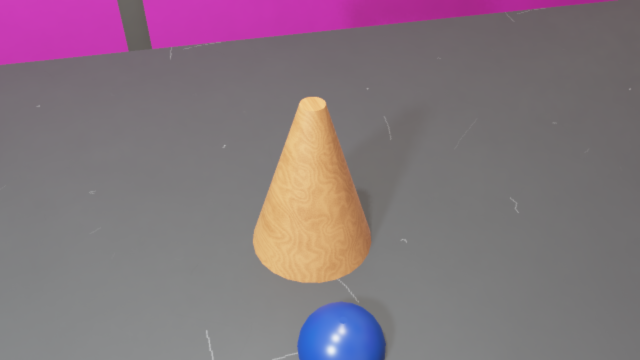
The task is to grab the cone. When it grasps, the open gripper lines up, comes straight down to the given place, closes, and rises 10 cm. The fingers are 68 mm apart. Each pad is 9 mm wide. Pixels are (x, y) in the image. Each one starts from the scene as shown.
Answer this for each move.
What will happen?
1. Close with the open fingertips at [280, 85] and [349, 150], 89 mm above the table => It's held firmly, and lifts cleanly.
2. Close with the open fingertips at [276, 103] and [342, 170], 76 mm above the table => It's held firmly, and lifts cleanly.
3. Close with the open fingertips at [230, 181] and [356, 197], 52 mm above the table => It slips out as the fingers close.
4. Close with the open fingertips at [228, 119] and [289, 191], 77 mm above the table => The fingers miss it, and close on air.
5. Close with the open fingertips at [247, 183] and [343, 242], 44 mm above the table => A finger catches its edge, and pushes it aside.
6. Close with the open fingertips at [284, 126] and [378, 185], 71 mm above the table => It's held firmly, and lifts cleanly.
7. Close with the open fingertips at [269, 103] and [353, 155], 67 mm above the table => It slips out as the fingers close.
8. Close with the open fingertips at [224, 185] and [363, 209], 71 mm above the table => The fingers miss it, and close on air.
